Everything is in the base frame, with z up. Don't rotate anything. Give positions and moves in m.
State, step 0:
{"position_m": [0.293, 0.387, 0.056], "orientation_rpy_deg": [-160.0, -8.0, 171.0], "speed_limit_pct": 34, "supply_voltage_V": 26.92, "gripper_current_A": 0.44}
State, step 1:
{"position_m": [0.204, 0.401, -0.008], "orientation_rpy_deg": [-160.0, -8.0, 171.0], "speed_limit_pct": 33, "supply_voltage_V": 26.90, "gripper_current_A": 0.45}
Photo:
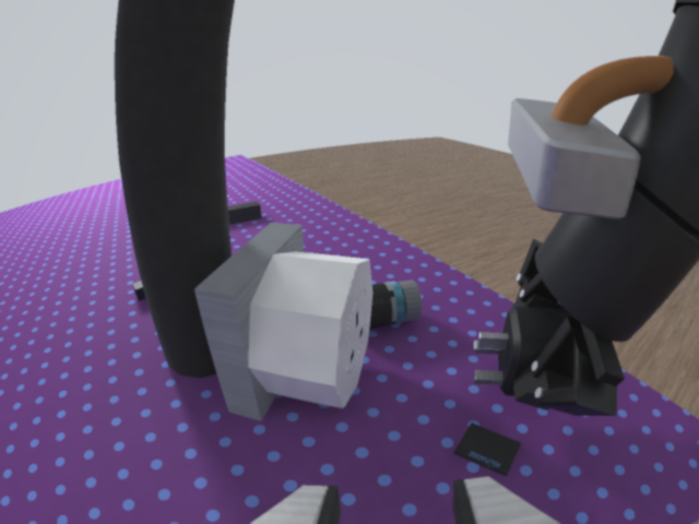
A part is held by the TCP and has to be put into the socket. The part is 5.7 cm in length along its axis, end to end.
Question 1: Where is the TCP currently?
[0.204, 0.401, -0.008]
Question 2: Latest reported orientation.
[-160.0, -8.0, 171.0]
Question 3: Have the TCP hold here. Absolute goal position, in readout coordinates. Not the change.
[0.204, 0.401, -0.008]
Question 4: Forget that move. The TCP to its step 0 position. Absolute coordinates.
[0.293, 0.387, 0.056]
